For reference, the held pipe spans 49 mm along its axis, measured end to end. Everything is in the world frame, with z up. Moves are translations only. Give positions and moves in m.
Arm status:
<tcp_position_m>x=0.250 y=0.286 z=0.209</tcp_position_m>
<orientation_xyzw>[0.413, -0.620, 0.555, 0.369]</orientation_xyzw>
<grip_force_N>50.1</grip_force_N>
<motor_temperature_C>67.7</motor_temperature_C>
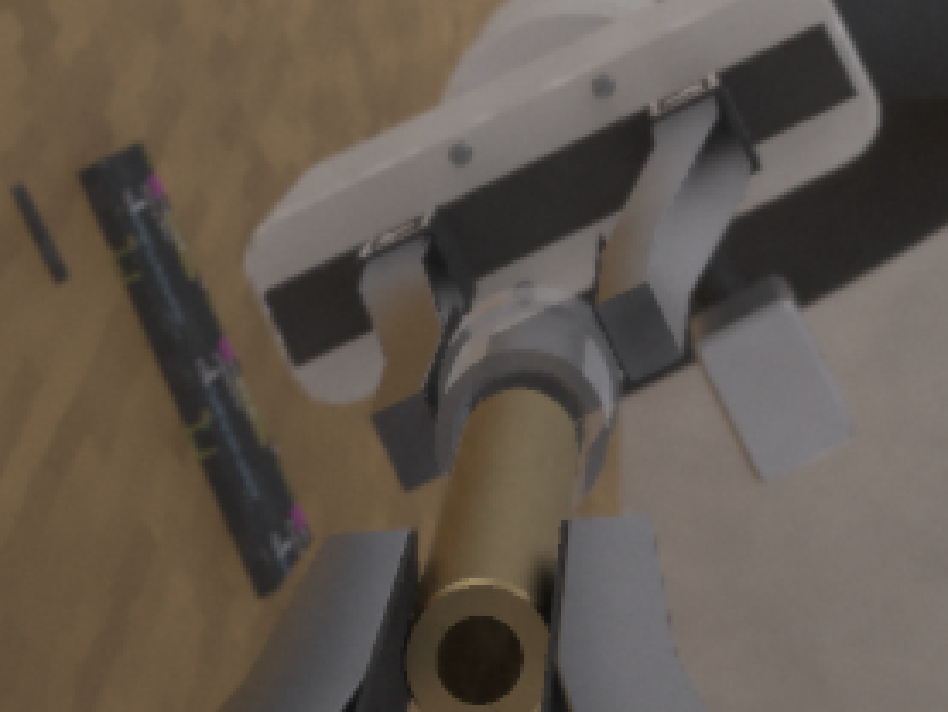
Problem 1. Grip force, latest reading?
50.1 N

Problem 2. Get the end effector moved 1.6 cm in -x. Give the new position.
x=0.234 y=0.286 z=0.209
